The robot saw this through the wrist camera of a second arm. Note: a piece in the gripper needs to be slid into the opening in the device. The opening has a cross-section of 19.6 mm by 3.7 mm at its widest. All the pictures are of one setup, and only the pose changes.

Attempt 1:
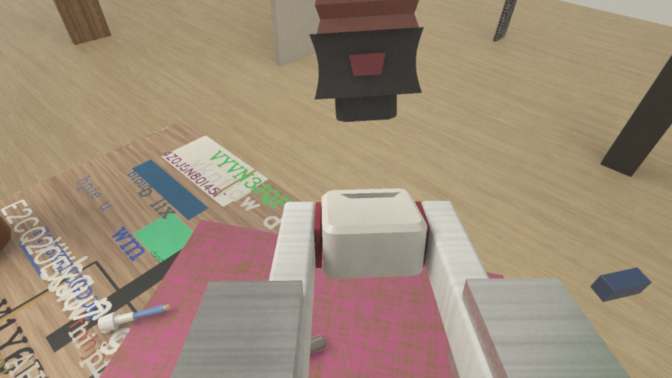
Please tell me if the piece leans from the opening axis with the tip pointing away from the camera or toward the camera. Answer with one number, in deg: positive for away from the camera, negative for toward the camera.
-1
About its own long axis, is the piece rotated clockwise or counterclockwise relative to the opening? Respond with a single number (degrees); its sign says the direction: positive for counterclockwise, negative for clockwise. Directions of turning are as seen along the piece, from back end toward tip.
-2
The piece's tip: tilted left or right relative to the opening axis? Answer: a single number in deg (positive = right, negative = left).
+3
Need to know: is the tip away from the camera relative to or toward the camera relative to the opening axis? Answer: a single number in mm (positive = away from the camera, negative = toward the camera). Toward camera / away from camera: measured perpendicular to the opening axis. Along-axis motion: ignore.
-0.4
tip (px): [366, 119]
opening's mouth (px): [370, 195]

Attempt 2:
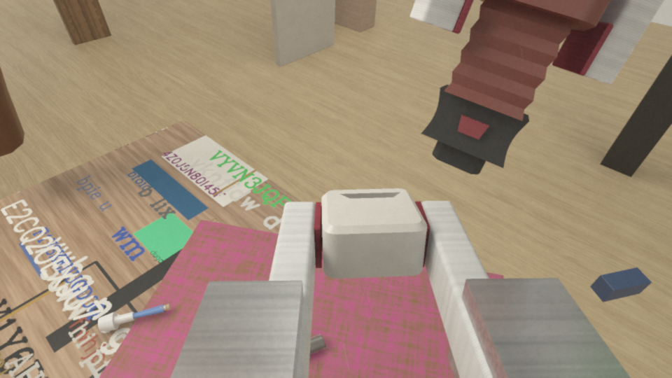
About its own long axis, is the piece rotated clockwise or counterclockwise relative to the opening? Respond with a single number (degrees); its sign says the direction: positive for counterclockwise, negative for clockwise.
-28
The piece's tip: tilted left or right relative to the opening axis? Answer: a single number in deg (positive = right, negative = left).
-17
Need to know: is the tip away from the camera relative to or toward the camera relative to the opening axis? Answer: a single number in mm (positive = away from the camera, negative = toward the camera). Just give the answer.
+22.2
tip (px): [454, 165]
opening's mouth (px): [370, 195]

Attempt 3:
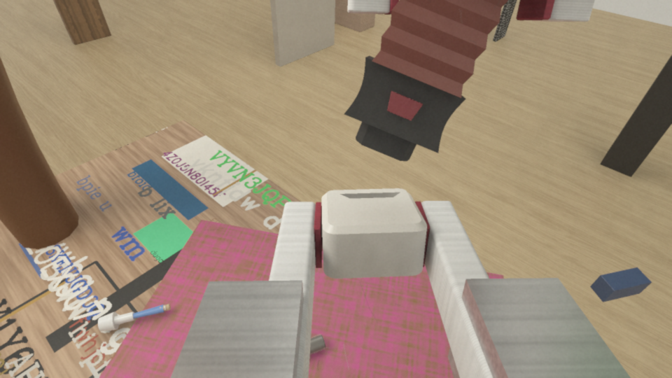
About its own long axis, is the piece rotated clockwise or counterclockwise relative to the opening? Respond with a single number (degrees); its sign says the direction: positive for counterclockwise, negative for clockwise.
-12
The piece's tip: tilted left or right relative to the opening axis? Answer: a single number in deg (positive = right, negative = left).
-21
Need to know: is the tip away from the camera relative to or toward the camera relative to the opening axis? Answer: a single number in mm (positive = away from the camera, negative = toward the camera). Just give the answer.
+1.2
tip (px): [381, 151]
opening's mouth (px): [370, 195]

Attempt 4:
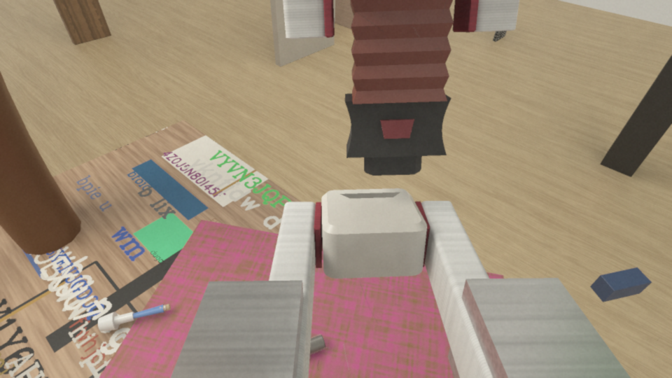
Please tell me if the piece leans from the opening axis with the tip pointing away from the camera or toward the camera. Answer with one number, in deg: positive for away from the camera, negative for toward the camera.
-1
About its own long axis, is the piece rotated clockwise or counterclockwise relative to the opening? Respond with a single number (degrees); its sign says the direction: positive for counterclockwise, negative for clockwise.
-4
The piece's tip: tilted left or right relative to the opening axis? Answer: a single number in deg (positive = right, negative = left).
+2
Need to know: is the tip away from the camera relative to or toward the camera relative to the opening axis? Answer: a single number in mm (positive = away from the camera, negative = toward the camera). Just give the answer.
+1.3
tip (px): [393, 173]
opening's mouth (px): [370, 195]

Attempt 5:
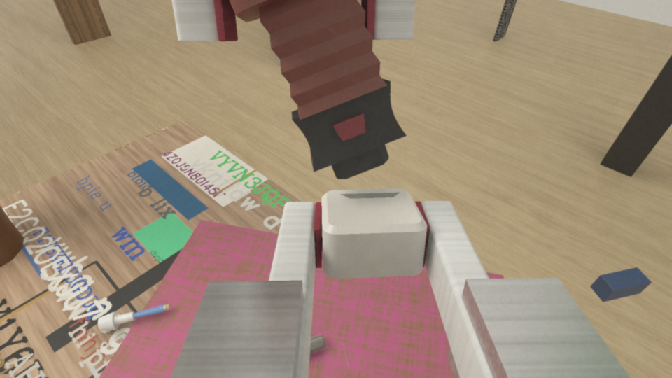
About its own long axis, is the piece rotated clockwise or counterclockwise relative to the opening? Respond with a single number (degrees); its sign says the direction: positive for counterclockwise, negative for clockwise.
+5
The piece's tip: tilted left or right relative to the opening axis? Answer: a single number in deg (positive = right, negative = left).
+19
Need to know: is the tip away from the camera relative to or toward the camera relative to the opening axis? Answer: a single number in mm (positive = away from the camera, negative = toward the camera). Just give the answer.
+0.7
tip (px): [364, 170]
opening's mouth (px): [370, 195]

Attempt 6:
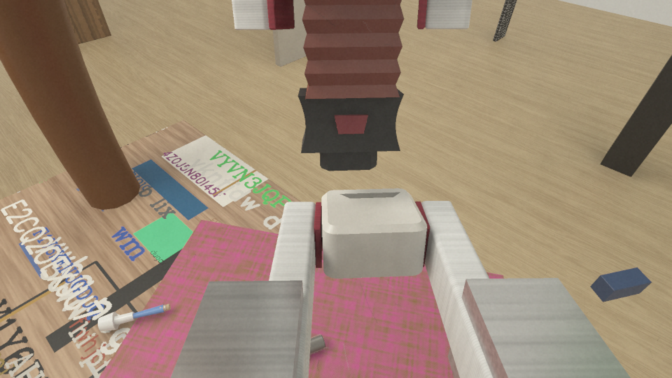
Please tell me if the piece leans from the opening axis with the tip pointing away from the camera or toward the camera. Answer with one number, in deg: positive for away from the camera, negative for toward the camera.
0
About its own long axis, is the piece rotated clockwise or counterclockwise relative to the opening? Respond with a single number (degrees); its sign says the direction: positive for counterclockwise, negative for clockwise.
0
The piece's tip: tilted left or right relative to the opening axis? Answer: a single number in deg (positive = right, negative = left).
0
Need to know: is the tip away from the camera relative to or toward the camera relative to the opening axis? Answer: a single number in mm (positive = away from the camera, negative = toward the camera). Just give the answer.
+0.7
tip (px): [348, 169]
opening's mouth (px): [370, 195]

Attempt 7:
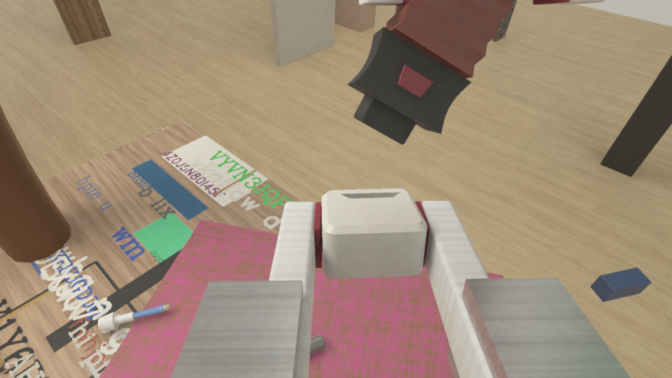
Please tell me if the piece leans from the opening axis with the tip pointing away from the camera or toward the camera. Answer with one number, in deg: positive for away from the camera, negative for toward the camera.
-16
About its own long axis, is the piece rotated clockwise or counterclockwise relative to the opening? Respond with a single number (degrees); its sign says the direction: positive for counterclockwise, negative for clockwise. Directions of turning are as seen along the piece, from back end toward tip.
+1
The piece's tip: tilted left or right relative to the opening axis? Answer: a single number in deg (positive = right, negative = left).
-27
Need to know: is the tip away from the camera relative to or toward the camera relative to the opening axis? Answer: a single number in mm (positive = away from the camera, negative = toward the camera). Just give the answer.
+0.2
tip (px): [379, 132]
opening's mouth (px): [370, 195]

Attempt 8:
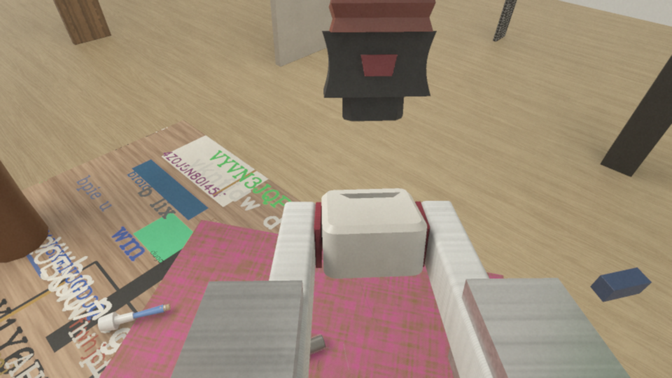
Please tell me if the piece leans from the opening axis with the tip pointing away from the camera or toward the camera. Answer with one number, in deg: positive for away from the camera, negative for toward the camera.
0
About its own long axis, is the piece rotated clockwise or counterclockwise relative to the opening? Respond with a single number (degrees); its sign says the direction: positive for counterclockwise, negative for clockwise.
0
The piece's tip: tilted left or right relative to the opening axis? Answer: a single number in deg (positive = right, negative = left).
0
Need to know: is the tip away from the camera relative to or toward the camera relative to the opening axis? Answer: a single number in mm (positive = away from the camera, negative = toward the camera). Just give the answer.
0.0
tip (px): [373, 119]
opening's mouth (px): [370, 195]
